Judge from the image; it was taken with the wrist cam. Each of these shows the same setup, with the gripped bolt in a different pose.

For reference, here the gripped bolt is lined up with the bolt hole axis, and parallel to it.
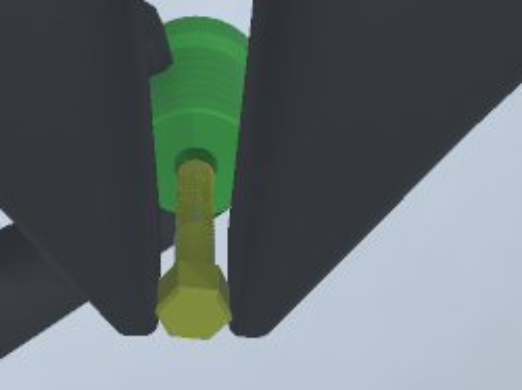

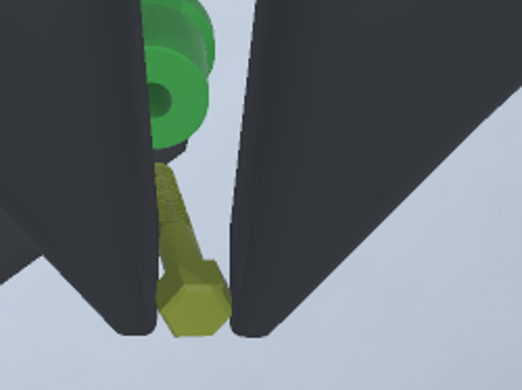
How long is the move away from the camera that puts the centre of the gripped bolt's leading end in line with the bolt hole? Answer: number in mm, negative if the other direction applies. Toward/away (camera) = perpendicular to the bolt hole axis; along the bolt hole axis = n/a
1.4
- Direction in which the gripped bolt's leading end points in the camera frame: [-0.24, -0.66, 0.72]

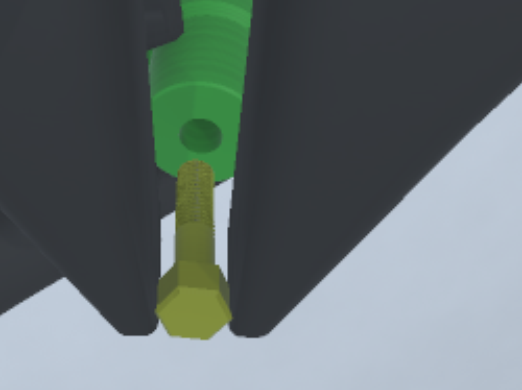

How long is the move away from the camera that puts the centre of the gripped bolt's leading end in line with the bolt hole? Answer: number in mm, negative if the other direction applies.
-0.3
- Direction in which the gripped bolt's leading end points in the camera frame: [-0.02, -0.68, 0.73]

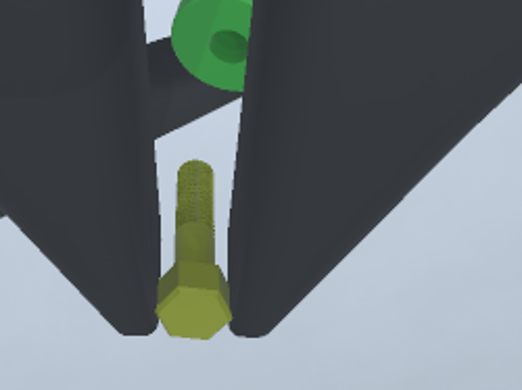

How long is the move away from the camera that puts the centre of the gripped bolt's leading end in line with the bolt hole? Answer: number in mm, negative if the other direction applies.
-2.9
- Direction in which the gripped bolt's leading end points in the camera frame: [-0.02, -0.68, 0.73]

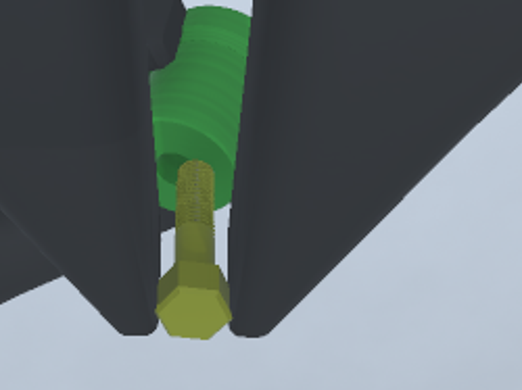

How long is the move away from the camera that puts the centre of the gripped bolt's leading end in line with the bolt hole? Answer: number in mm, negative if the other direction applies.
1.7
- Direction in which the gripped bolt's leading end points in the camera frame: [-0.02, -0.68, 0.73]

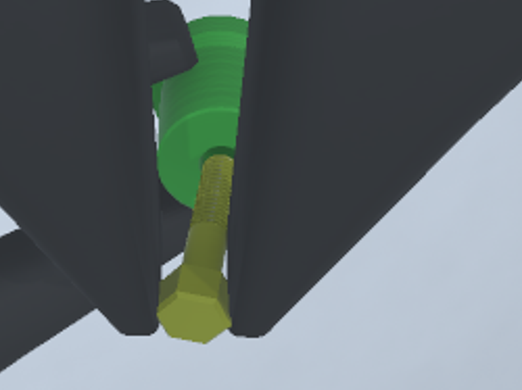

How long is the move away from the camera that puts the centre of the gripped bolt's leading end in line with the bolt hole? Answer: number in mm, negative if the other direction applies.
1.3
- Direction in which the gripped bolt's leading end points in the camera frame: [0.12, -0.72, 0.68]

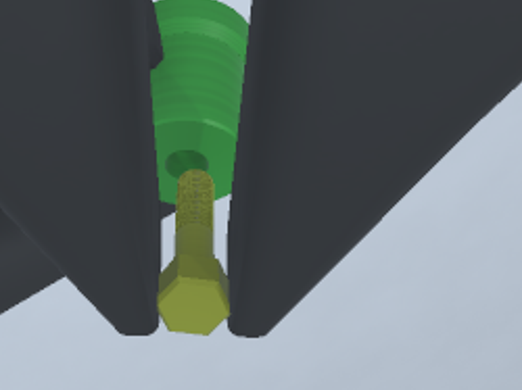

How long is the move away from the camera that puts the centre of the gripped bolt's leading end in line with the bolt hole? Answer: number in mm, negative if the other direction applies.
-0.1
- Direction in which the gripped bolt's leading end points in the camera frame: [-0.02, -0.61, 0.79]

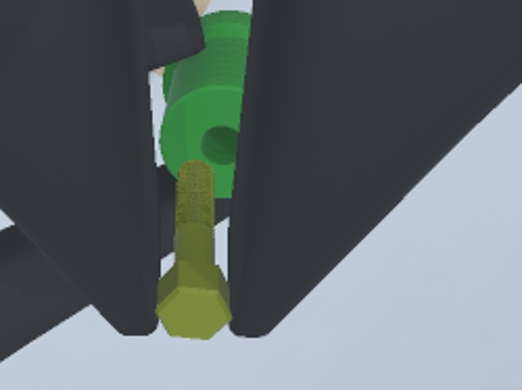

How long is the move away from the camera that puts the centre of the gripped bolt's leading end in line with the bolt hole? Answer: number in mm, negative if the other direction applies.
-1.6
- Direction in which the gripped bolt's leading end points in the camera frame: [-0.02, -0.68, 0.73]
